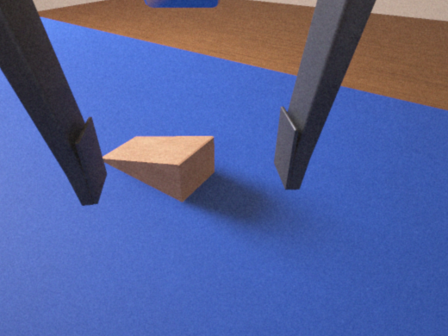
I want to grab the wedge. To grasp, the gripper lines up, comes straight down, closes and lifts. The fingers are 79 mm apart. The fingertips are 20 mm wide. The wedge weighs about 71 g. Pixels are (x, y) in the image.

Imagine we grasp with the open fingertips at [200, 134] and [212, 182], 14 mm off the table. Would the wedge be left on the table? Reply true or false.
true
